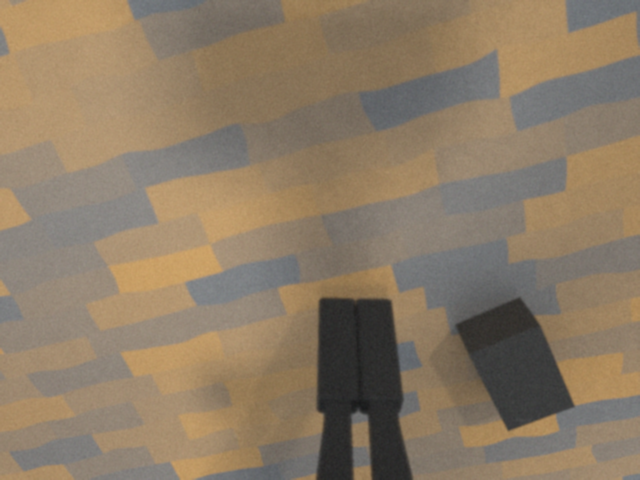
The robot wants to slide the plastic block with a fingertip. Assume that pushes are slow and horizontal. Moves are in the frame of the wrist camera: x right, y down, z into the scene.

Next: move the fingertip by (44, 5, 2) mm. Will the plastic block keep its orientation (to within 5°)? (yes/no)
no
